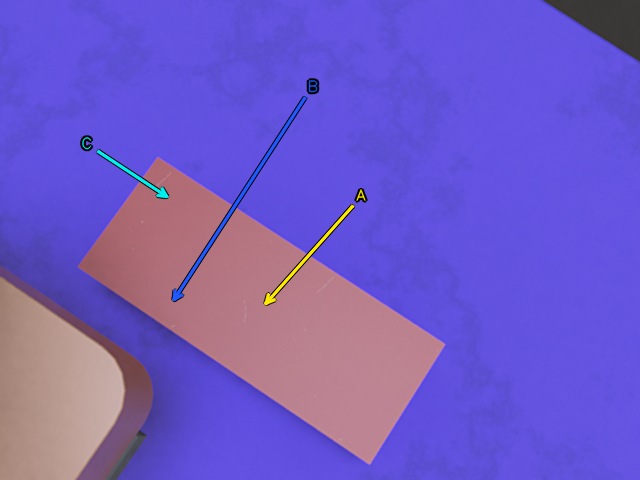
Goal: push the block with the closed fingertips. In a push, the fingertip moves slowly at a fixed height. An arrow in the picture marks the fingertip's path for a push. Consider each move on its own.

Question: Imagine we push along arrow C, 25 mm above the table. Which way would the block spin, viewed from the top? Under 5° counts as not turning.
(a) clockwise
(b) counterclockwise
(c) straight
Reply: c

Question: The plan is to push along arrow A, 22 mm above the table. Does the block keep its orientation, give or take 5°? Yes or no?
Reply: Yes
